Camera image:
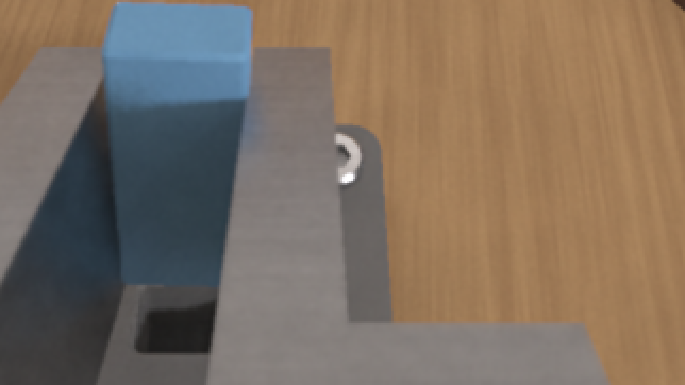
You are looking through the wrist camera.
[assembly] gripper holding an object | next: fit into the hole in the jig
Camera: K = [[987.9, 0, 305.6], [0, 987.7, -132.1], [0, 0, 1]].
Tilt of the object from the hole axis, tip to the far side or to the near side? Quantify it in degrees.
Near side, 9°
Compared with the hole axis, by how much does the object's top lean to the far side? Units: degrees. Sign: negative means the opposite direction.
9
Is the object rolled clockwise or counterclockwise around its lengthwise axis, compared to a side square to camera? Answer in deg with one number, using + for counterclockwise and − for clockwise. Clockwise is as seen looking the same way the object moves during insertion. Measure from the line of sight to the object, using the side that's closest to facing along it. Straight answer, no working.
-7
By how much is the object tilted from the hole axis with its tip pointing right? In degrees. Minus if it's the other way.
-5
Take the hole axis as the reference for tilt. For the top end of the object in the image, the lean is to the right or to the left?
right
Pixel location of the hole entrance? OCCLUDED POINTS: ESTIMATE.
x=194, y=316
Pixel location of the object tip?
x=186, y=258
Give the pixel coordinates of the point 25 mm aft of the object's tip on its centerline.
x=180, y=63
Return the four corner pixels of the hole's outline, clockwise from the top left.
x=140, y=283, x=253, y=283, x=250, y=351, x=132, y=351
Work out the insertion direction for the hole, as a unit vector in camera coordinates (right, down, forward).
[0.00, 0.75, 0.66]
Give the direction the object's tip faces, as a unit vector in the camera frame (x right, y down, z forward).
[-0.04, 0.85, 0.53]
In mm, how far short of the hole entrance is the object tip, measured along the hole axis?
12.1 mm
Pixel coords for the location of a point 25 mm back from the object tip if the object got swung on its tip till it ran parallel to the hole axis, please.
x=160, y=102
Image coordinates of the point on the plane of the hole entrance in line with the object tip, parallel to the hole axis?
x=196, y=315
